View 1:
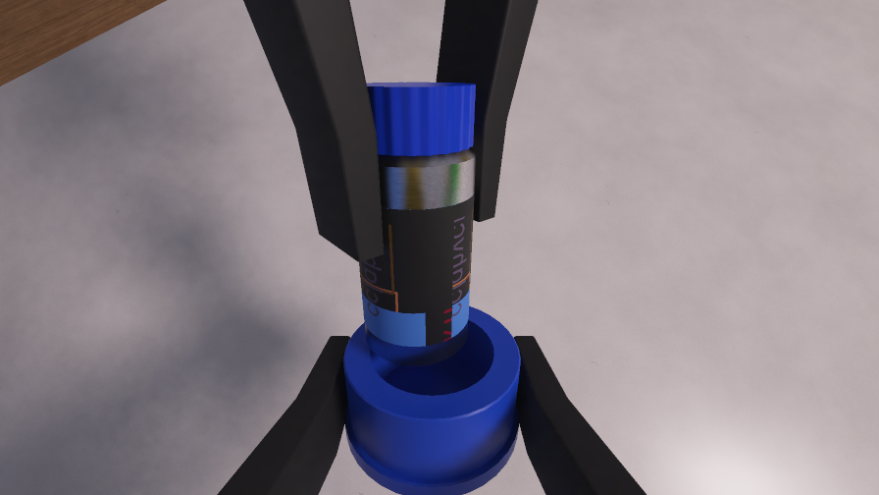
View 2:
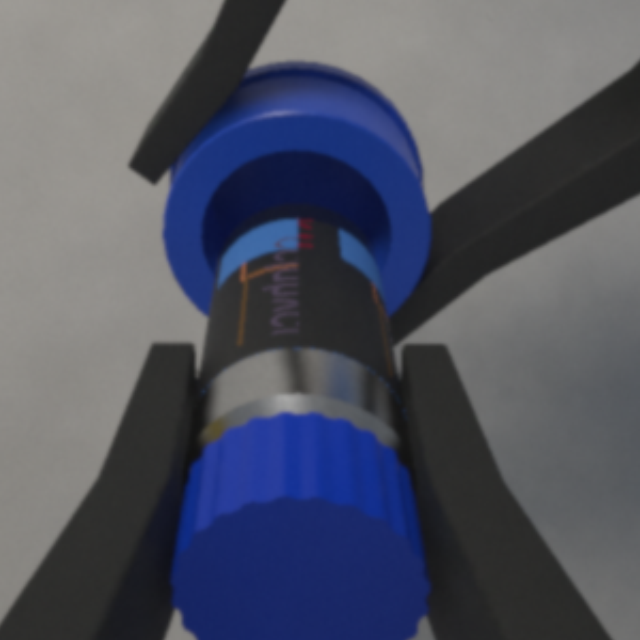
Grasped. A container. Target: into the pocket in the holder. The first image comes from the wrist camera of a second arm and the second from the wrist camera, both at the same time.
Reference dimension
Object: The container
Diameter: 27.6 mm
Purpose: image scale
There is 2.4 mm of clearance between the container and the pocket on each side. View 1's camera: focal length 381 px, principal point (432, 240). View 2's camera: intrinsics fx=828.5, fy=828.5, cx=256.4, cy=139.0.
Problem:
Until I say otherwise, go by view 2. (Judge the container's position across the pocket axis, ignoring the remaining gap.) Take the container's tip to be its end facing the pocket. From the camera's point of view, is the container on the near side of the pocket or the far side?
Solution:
The far side.
